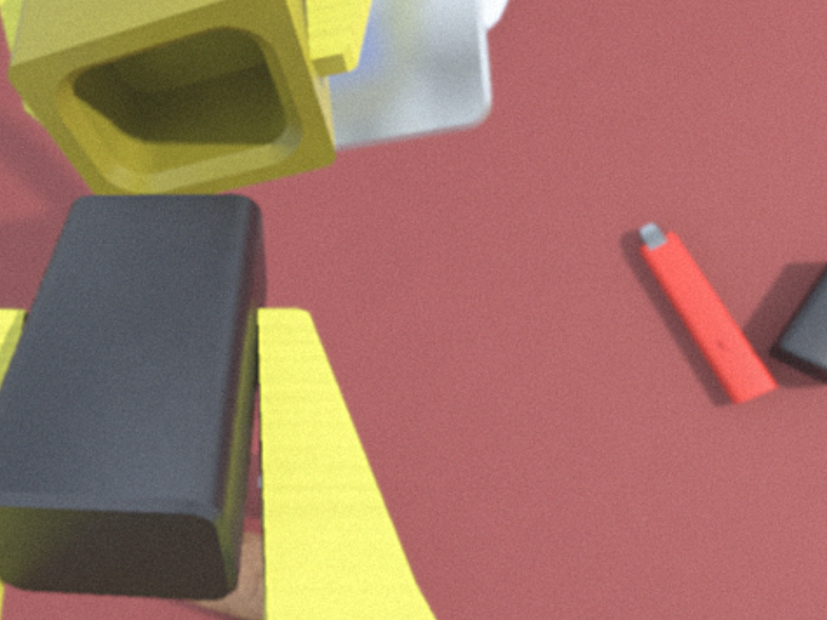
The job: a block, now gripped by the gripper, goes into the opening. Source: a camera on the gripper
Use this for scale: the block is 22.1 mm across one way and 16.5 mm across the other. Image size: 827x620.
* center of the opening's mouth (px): (182, 120)
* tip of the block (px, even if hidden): (172, 247)
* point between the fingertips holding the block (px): (144, 321)
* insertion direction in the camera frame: [-0.01, -0.86, 0.51]
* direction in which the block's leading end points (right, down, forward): [0.09, -0.73, 0.68]
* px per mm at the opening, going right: 7.6
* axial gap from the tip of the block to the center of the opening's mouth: 21 mm
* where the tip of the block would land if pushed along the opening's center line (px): (177, 121)
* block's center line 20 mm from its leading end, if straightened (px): (166, 400)
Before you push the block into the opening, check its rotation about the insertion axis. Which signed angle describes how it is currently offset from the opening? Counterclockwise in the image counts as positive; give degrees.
-14°
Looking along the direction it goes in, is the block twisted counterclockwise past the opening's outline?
No.
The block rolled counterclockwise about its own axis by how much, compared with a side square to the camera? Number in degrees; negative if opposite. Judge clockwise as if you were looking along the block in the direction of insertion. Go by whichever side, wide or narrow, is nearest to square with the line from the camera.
18
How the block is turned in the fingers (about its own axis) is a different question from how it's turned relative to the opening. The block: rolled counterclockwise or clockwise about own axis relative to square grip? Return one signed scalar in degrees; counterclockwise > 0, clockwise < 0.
5
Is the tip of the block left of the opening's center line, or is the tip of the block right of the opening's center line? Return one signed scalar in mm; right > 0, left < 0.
-1
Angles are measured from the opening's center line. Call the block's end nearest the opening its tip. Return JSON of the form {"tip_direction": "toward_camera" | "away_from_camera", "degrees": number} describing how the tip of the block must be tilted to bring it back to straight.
{"tip_direction": "toward_camera", "degrees": 12}
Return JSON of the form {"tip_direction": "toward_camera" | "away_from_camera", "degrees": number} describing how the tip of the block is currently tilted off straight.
{"tip_direction": "away_from_camera", "degrees": 12}
